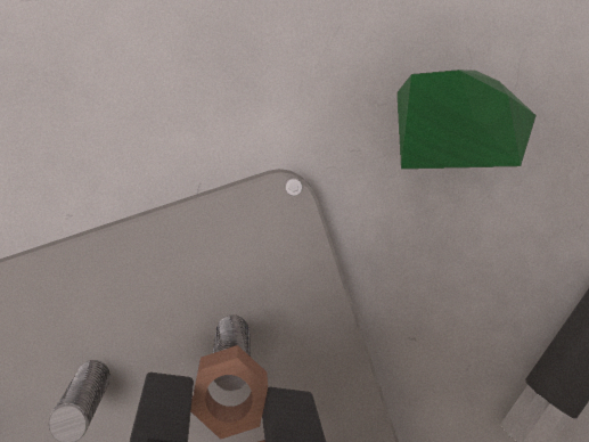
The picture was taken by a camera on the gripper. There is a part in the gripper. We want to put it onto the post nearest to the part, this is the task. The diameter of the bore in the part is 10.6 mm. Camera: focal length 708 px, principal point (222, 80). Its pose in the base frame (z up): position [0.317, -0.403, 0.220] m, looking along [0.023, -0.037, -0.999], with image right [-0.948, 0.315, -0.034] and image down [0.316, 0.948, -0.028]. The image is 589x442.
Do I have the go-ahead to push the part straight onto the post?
Yes. It's lined up and straight, so guide it straight on.
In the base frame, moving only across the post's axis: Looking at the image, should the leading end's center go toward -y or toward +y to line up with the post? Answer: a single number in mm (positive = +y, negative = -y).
-0.1
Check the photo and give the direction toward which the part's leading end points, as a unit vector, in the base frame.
[0.00, 0.00, -1.00]
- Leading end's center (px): (229, 383)
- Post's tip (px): (230, 371)
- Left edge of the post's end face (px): (210, 370)
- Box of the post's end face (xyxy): [210, 352, 249, 391]
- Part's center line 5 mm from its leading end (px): (229, 392)
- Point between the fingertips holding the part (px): (227, 398)
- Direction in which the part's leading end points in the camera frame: [0.04, 0.03, 1.00]
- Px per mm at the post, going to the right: 4.1
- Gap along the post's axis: 6.8 mm
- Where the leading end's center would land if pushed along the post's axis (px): (230, 372)
